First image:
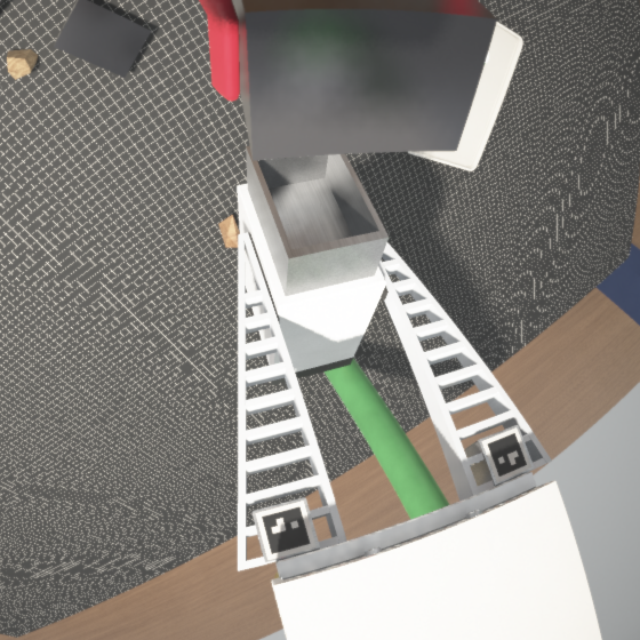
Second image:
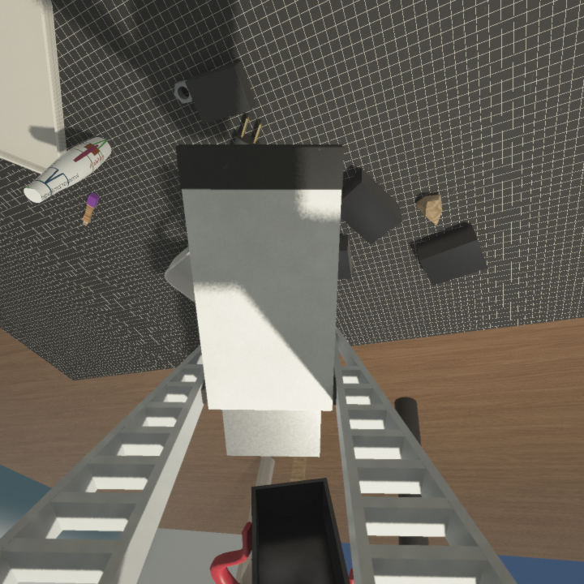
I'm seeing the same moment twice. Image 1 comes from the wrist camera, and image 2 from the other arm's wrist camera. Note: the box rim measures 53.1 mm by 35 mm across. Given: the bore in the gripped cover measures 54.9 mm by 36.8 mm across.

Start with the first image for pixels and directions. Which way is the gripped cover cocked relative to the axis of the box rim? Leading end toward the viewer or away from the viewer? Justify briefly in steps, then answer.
Leading end at (326, 73)
10 mm back along its center line: (328, 36)
If it were straight, that would be at (329, 37)
The difference has a component of 1.1 px away from the viewer
At about 2.15 px/mm, that's 1.1 / 2.15 = 0.5 mm
Its back end leans asin(0.5 / 10) = 3° that way, so its leading end points toward the viewer
=> Toward
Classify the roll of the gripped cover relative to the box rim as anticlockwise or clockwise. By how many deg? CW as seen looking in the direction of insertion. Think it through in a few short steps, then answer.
Across its leading end, its midline runs from (237, 79) to (408, 72)
Matched to the box rim, that would run from (239, 85) to (403, 66)
So it's rolled about 9° clockwise
=> 9 deg clockwise
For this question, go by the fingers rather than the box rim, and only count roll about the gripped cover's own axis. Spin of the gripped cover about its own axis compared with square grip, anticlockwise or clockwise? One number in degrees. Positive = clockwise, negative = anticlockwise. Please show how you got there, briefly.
Across its leading end, its midline runs from (237, 79) to (408, 72)
Square in the fingers, that would run from (255, 102) to (384, 52)
So it's rolled about 30° clockwise
=> 30
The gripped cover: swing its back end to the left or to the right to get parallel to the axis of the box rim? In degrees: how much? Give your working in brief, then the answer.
Leading end at (326, 73)
10 mm back along its center line: (328, 36)
If it were straight, that would be at (329, 37)
The difference has a component of 1.1 px to the left
At about 4.6 px/mm, that's 1.1 / 4.6 = 0.2 mm
Its back end leans asin(0.2 / 10) = 1° that way, so its leading end points to the right
=> 1 deg right
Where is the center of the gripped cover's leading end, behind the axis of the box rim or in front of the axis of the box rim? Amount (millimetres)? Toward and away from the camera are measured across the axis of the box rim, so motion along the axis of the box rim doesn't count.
19.1 mm in front
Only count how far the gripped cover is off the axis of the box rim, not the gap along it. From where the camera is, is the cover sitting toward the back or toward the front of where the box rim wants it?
front
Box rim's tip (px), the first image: (313, 187)
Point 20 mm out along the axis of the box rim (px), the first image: (318, 146)
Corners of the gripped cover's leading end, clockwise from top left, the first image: (226, 25), (372, 20), (456, 152), (252, 161)
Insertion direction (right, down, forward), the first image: [0.05, 0.43, 0.90]
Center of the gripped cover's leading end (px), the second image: (296, 539)
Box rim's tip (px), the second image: (278, 408)
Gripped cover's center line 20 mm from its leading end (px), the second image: (296, 564)
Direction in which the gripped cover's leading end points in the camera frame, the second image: [0.00, -0.91, -0.42]
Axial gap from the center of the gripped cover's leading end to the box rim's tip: 61.5 mm
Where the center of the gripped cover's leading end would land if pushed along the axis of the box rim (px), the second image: (295, 437)
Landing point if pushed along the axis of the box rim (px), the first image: (307, 230)
